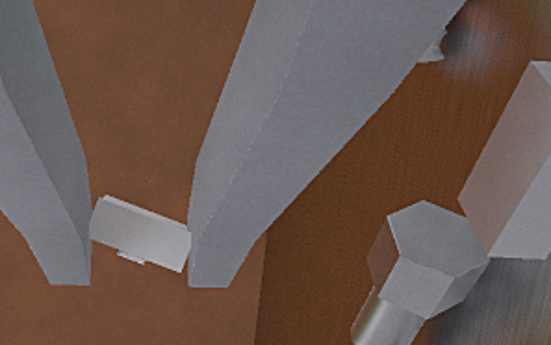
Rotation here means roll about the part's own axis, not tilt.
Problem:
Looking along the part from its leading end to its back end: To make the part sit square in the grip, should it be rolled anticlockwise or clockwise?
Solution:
Clockwise

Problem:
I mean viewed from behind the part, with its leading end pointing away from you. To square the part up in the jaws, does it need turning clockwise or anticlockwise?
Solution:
Anticlockwise

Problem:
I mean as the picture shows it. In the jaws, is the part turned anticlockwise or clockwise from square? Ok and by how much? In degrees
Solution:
Clockwise, 20.0°
